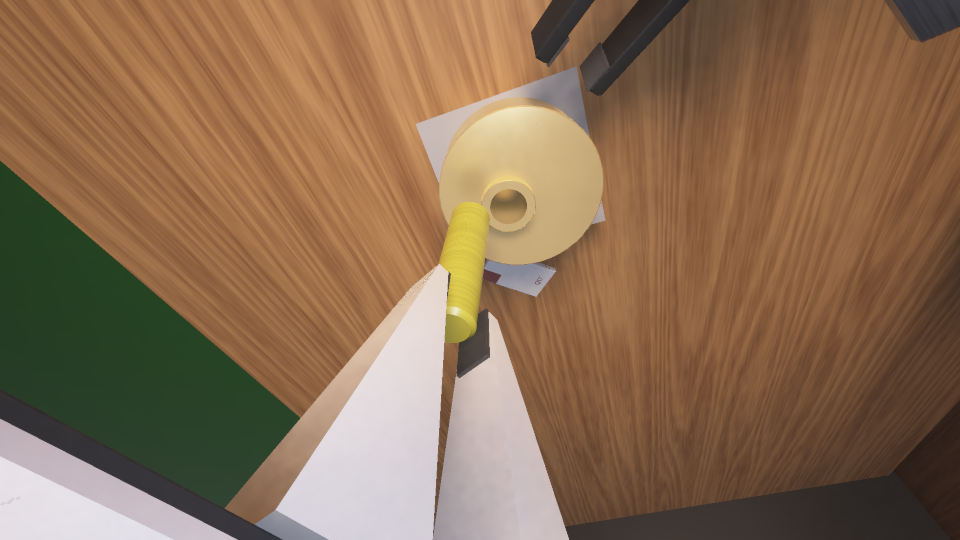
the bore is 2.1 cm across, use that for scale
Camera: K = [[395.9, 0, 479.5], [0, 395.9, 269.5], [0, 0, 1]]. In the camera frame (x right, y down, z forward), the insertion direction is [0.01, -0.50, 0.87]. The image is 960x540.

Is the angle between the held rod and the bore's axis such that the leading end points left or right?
right
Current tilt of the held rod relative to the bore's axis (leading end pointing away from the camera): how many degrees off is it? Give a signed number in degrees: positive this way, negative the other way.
-9
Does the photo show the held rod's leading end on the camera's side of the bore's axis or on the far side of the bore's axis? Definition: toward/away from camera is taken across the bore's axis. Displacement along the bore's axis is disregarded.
camera's side
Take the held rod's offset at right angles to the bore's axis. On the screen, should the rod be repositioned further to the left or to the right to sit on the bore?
It should be repositioned further to the right.
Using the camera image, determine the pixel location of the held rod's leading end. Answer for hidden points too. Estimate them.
(471, 216)
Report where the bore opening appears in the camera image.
(508, 207)
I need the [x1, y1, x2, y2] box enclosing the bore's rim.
[490, 189, 526, 224]
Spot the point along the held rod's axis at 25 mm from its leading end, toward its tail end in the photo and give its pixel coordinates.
(465, 244)
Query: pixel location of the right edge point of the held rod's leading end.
(486, 216)
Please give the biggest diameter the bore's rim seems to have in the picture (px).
37
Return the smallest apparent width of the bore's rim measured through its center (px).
34
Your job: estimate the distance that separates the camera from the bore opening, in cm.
22.9 cm
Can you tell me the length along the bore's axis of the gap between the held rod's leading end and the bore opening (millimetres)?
20.7
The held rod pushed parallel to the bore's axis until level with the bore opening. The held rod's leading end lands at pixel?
(471, 202)
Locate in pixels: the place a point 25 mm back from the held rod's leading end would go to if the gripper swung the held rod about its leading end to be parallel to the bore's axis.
(469, 237)
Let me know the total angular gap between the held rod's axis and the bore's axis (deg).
11
